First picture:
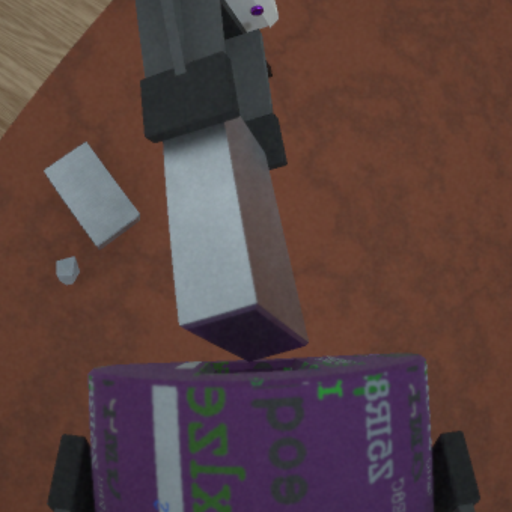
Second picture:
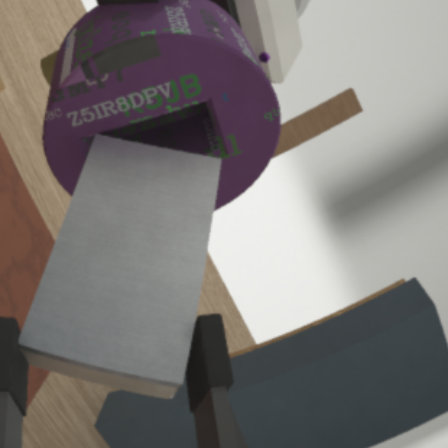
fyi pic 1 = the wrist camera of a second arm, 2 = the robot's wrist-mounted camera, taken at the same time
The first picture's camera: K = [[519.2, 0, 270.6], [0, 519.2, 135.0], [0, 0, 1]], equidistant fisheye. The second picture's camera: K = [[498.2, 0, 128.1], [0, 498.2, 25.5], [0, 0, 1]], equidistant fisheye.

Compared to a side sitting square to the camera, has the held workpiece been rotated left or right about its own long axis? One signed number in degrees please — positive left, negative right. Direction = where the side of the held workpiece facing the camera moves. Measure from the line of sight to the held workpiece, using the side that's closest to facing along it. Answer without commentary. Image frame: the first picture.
19

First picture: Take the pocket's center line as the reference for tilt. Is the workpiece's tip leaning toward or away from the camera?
It's leaning toward the camera.

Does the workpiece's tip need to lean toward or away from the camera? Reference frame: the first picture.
It needs to lean away from the camera.

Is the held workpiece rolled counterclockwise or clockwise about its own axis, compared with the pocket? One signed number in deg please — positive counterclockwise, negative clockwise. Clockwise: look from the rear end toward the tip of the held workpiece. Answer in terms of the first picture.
-22

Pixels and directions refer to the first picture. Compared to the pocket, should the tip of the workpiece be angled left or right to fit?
Left.

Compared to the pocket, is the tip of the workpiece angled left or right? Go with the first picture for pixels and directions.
Right.
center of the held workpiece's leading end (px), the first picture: (251, 339)
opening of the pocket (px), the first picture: (255, 366)
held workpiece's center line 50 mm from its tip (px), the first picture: (223, 175)
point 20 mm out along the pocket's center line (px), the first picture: (251, 285)
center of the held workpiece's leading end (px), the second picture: (156, 163)
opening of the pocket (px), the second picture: (154, 148)
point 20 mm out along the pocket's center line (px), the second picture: (159, 191)
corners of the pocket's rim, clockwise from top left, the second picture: (83, 142), (206, 104), (221, 153), (106, 186)
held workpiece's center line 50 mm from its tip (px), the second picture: (116, 312)
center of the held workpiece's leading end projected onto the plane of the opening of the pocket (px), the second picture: (154, 149)
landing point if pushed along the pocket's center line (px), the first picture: (252, 366)
